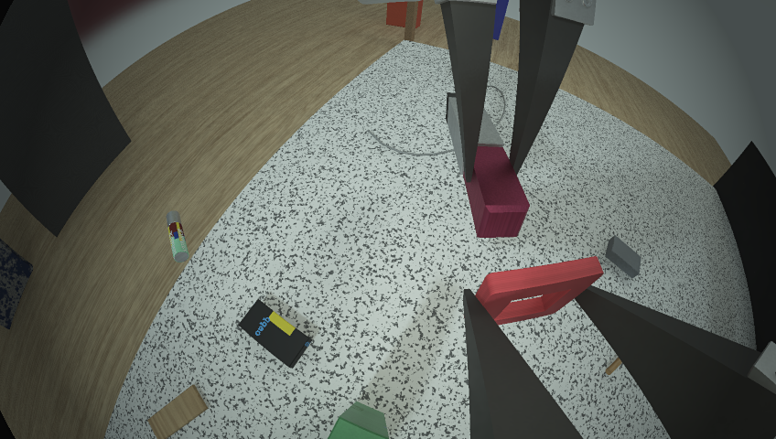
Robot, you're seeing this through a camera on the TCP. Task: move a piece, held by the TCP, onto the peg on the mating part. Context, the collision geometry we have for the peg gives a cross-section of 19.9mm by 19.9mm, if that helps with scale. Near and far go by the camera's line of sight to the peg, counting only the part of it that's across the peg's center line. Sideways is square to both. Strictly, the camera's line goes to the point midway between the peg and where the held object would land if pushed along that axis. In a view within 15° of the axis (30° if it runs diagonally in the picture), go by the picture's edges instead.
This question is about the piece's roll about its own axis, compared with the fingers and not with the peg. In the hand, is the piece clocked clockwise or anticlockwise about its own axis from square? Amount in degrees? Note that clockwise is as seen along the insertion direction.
Anticlockwise, 2°
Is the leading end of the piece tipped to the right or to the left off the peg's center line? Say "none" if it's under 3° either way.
none
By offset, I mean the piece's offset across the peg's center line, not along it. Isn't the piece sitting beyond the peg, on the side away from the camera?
Yes
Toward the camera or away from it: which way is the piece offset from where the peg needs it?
Away
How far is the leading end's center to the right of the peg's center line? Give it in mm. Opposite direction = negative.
1.8
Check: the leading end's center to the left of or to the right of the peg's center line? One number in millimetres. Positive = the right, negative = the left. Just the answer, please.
1.8
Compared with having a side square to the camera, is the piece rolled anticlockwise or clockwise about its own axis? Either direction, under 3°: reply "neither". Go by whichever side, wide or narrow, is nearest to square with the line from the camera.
Clockwise
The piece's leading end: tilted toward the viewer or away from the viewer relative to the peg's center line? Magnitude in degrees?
Toward, 8°
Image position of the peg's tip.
x=503, y=225
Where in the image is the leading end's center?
x=526, y=290
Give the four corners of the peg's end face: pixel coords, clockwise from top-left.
x=489, y=212, x=525, y=212, x=515, y=237, x=482, y=237
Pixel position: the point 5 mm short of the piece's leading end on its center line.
x=529, y=302
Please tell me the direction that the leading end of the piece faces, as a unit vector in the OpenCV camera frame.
[-0.06, -0.80, 0.60]
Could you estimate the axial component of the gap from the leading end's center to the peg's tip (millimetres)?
30.0 mm
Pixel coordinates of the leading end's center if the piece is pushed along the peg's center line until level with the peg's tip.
x=509, y=229
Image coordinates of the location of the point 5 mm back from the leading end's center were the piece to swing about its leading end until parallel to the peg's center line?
x=529, y=302
